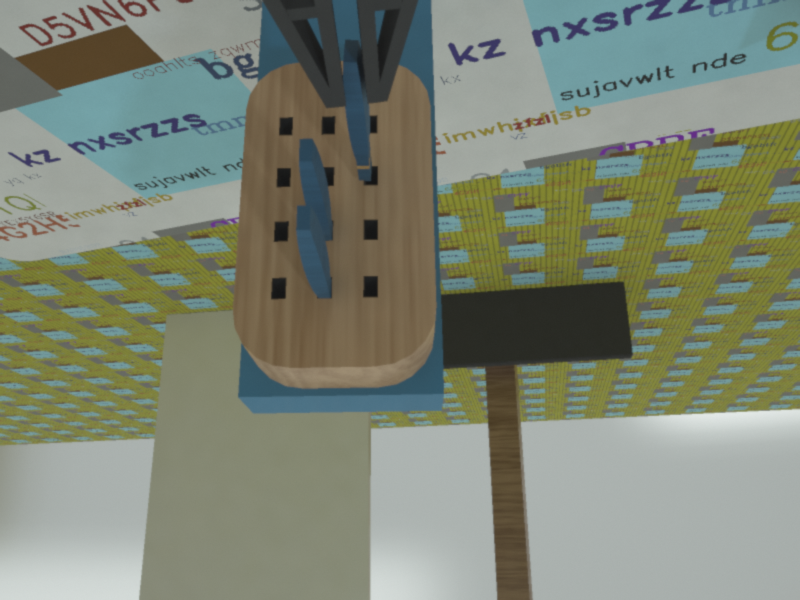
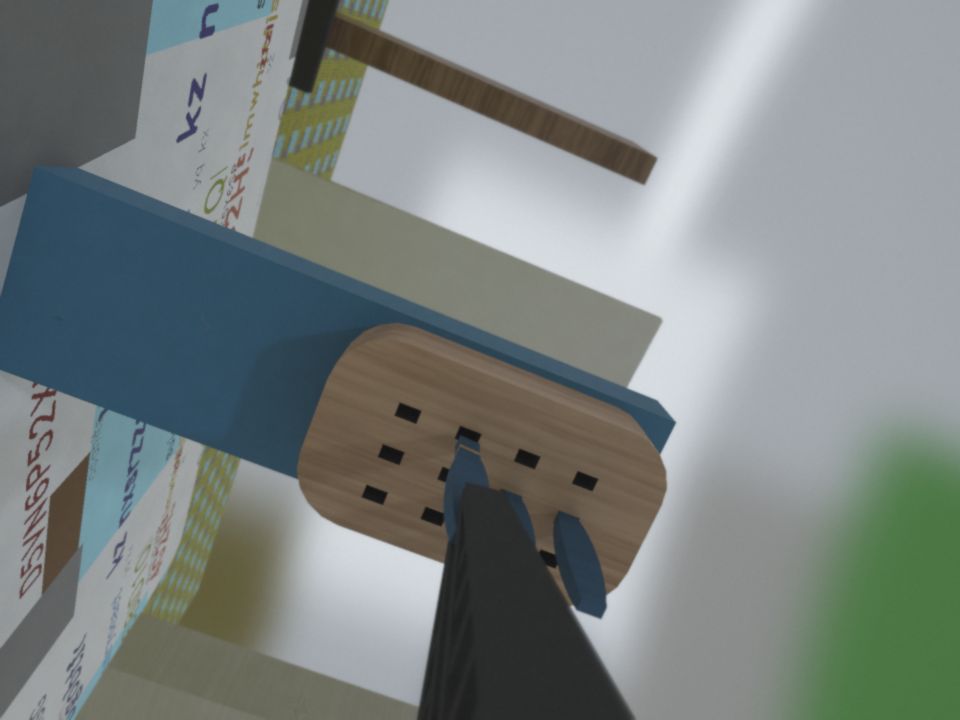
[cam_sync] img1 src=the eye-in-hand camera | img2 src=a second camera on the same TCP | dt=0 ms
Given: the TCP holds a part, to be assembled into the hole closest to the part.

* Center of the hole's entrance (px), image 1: [370, 175]
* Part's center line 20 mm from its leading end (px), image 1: [359, 119]
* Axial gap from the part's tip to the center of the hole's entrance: 2 mm
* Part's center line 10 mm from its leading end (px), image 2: [467, 463]
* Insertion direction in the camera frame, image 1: [0.02, 0.35, 0.94]
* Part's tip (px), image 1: [365, 172]
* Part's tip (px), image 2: [467, 444]
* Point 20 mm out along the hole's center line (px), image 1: [365, 123]
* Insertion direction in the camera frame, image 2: [-0.01, -0.24, 0.97]
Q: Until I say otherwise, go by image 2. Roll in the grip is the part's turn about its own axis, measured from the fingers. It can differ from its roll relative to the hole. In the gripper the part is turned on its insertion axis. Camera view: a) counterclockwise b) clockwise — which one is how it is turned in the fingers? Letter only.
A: b
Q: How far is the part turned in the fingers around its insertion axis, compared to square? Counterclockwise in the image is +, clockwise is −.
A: -10°
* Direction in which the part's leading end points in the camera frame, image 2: [-0.01, -0.24, 0.97]
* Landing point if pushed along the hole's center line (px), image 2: [467, 441]
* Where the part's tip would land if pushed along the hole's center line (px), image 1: [366, 176]
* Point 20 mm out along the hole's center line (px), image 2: [467, 475]
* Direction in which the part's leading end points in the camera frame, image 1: [0.02, 0.35, 0.94]
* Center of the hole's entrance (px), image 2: [468, 436]
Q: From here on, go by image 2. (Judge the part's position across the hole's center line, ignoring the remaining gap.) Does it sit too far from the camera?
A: Yes.
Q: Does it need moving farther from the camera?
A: No.
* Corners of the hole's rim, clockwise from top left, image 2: [460, 425], [481, 433], [476, 447], [454, 438]
